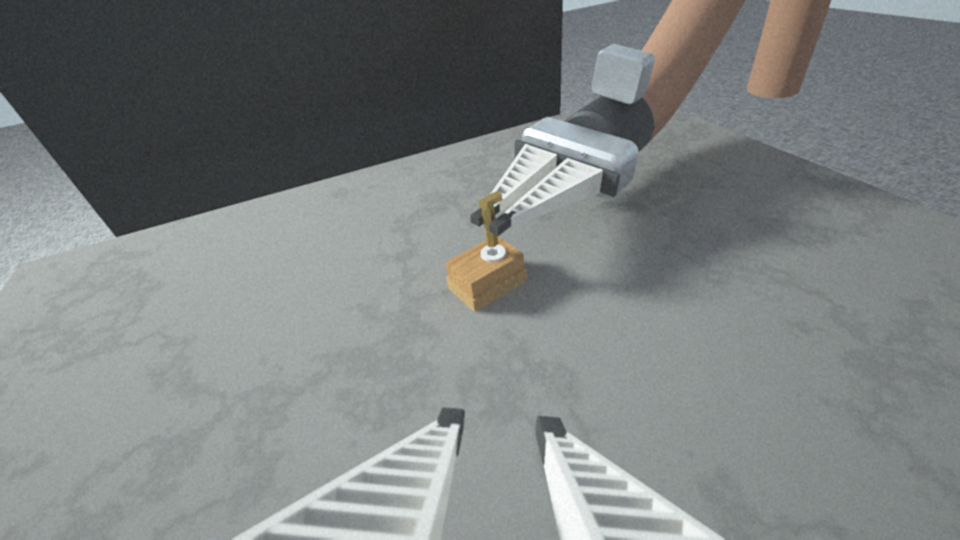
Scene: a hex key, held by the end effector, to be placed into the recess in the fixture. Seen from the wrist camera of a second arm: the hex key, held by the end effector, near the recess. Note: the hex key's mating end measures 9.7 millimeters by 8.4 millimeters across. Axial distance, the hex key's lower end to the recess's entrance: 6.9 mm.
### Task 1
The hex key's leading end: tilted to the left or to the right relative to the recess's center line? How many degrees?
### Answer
Right, 1 degree
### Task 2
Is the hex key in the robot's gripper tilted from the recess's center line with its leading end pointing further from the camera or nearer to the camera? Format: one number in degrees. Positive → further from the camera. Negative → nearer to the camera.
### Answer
-7
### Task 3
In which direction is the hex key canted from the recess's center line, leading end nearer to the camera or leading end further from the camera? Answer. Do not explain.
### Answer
Nearer
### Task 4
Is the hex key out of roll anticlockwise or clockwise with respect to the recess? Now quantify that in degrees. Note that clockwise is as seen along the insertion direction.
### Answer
Can't tell exactly from this view: somewhere between 2 degrees clockwise and 29 degrees anticlockwise. I'd look again from closer, or from another side.
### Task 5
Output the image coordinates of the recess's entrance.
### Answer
[493, 251]
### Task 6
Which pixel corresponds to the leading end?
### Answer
[492, 245]
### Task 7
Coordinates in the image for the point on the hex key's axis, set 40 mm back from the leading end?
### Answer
[486, 198]
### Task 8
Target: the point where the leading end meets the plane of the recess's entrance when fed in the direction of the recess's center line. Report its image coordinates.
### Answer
[493, 251]
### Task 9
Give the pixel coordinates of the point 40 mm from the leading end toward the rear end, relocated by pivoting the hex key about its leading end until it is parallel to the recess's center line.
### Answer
[488, 201]
